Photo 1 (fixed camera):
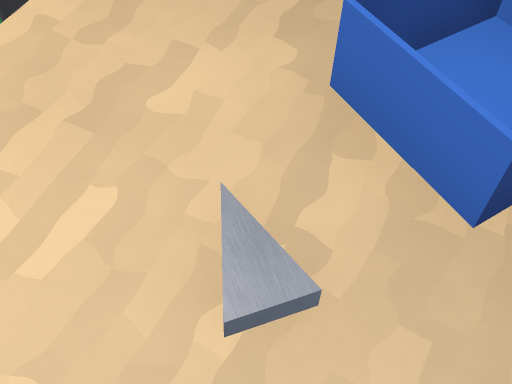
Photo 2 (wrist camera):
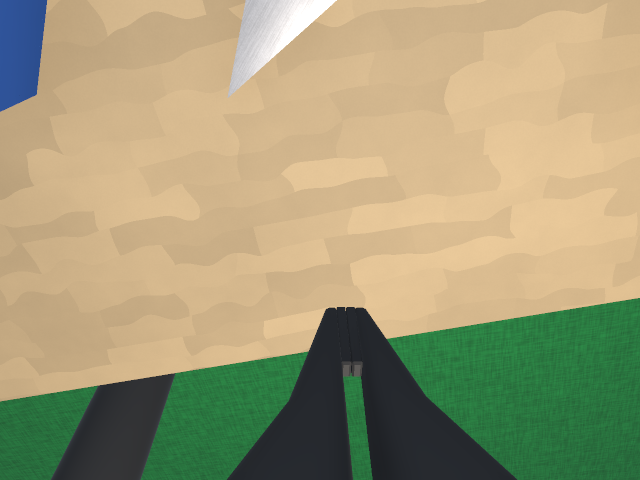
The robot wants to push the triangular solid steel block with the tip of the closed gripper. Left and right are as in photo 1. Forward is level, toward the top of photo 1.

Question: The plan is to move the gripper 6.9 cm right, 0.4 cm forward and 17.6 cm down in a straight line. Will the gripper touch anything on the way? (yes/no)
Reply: yes
